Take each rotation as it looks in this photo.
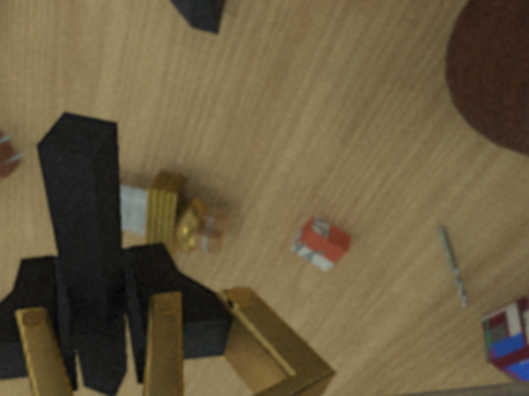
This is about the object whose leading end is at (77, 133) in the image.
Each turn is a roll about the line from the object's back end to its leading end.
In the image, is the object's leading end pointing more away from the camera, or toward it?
Toward

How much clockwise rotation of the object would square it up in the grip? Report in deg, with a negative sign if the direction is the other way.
-30
